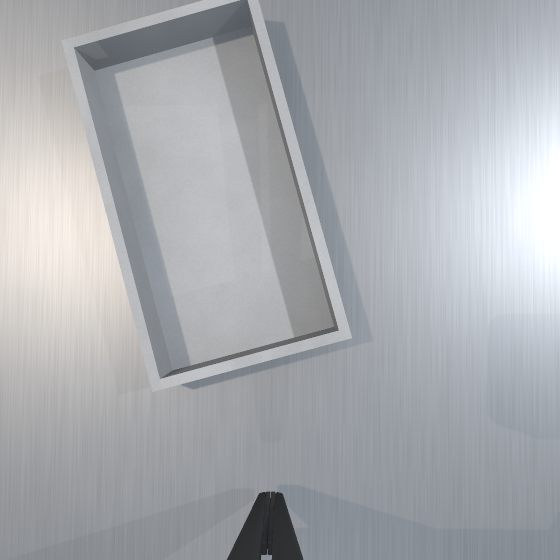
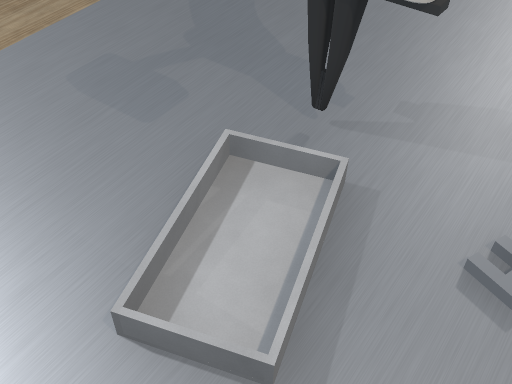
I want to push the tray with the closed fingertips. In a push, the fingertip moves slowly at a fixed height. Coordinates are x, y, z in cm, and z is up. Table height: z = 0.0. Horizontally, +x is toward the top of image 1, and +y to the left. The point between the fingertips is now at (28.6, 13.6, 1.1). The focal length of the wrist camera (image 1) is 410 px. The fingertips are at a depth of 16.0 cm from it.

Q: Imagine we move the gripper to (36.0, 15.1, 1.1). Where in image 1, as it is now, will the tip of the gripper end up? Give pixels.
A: (232, 306)

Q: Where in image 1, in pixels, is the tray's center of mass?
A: (210, 194)

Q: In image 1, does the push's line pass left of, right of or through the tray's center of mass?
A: Through it

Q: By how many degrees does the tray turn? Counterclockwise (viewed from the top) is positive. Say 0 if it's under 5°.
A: 0

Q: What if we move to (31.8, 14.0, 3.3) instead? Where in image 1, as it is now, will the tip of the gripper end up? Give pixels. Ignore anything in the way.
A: (256, 434)
